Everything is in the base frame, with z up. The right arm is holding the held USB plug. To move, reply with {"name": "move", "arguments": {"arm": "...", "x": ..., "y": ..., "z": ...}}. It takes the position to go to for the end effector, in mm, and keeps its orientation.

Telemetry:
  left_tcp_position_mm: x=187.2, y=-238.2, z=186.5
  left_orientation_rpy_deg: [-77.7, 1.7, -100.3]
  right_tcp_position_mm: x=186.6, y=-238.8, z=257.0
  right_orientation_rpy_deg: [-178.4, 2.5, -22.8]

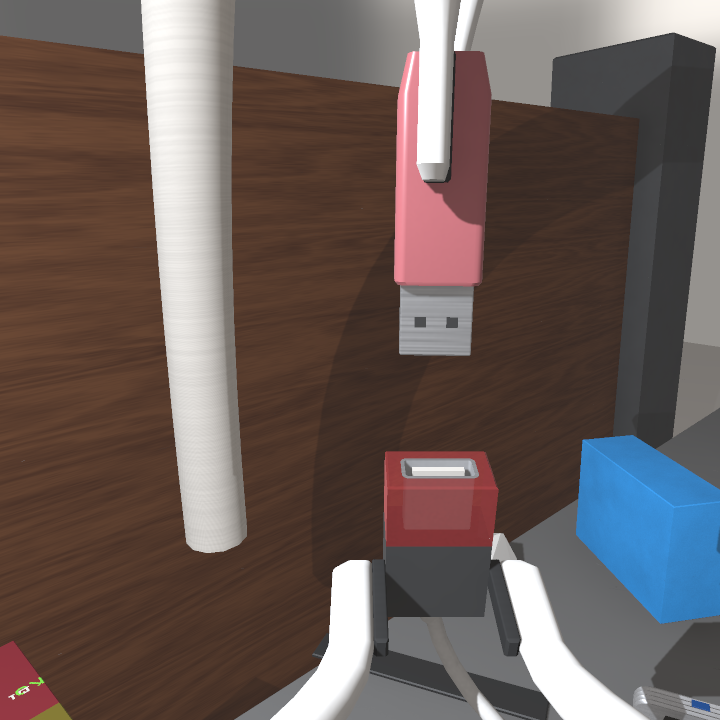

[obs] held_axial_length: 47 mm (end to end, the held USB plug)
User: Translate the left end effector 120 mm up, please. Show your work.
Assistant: Now at x=187.2, y=-238.2, z=186.5
Move by x=0.0, y=0.0, z=120.0
x: 187.2 + 0.0 = 187.2
y: -238.2 + 0.0 = -238.2
z: 186.5 + 120.0 = 306.5
Final answer: {"name": "move", "arguments": {"arm": "left", "x": 187.2, "y": -238.2, "z": 306.5}}
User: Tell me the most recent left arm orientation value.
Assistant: [-77.7, 1.7, -100.3]
